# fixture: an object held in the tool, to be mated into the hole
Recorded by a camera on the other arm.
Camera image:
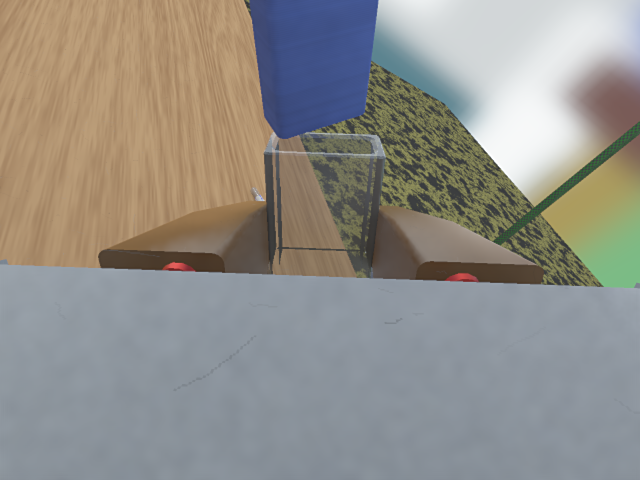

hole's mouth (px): [325, 142]
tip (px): [314, 113]
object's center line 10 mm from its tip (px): [314, 70]
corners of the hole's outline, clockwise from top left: [279, 133], [371, 136], [375, 153], [273, 149]
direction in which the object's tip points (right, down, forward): [-0.01, 0.58, 0.82]
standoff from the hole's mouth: 6.3 mm
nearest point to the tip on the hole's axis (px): [326, 114]
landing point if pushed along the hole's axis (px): [314, 142]
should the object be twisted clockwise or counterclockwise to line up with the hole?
clockwise
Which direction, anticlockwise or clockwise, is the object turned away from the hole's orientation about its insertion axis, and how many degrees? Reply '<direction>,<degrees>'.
anticlockwise,29
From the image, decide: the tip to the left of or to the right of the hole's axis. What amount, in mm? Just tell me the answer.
2.4 mm left
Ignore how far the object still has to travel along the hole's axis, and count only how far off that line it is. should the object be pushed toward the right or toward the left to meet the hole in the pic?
toward the right
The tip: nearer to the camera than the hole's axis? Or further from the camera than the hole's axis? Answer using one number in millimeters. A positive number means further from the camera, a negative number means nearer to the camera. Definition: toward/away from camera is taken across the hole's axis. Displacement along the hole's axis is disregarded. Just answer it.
0.1
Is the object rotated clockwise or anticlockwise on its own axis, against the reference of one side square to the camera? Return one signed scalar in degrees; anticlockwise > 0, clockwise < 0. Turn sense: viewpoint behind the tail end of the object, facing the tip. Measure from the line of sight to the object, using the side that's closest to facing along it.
26
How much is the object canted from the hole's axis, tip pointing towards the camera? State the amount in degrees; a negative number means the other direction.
-22
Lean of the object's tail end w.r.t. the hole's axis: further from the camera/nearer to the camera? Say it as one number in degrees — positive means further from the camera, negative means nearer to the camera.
-22
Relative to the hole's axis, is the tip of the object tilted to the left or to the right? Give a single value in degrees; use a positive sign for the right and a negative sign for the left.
1
